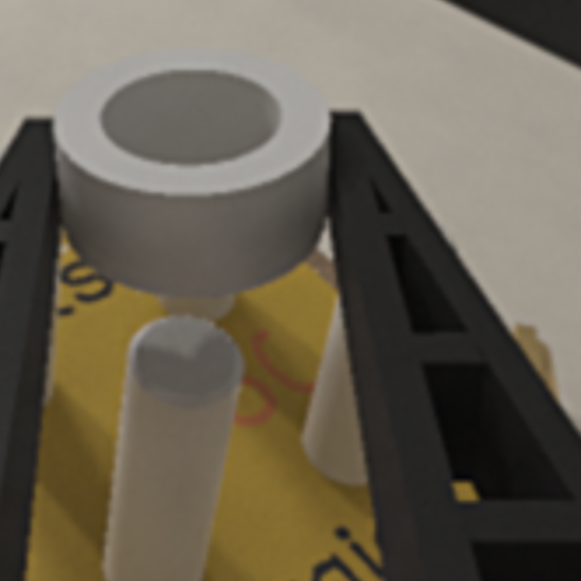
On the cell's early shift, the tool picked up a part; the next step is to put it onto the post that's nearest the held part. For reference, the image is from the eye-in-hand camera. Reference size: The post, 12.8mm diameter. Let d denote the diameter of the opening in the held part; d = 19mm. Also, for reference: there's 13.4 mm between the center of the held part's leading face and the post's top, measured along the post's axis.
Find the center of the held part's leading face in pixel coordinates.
(193, 214)
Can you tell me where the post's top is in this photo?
(186, 355)
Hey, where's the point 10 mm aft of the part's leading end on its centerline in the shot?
(191, 137)
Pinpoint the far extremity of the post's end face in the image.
(191, 318)
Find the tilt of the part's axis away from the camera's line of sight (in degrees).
54
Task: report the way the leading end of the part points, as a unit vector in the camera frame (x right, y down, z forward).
[0.06, 0.87, 0.49]
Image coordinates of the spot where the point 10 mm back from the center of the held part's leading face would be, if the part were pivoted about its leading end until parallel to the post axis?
(203, 144)
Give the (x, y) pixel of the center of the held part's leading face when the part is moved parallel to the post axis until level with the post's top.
(180, 299)
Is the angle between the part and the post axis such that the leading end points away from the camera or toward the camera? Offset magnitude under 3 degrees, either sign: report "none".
Toward
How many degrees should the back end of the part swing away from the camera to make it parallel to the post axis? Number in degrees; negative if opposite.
-6
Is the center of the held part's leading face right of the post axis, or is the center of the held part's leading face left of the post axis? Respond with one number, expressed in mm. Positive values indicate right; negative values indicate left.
-1.6
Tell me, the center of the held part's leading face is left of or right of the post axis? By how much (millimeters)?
1.6 mm left
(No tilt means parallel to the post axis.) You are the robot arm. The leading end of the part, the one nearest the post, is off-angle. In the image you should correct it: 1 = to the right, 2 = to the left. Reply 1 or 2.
2
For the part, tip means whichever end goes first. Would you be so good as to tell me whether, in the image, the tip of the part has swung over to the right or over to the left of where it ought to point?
It has swung 8° over to the right.
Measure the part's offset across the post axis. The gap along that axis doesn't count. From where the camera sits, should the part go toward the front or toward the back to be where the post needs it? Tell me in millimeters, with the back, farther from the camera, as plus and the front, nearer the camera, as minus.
-8.1 mm
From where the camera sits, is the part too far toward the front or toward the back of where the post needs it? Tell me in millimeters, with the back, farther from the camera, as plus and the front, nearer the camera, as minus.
+8.1 mm
